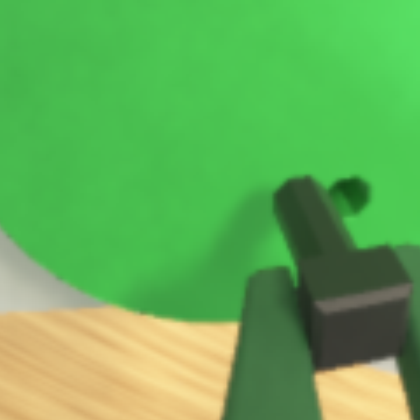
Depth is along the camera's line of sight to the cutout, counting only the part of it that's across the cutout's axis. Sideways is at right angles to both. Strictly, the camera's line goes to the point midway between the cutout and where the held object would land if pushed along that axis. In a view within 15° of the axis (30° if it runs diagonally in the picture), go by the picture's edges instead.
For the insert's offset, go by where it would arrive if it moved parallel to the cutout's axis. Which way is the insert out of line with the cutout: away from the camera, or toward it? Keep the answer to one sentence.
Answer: It is out of line toward the camera.
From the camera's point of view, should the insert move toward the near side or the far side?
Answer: Toward the far side.
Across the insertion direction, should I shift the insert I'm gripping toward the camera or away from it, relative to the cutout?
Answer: I should shift it away from the camera.
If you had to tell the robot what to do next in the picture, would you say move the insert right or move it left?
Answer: I'd say move it right.
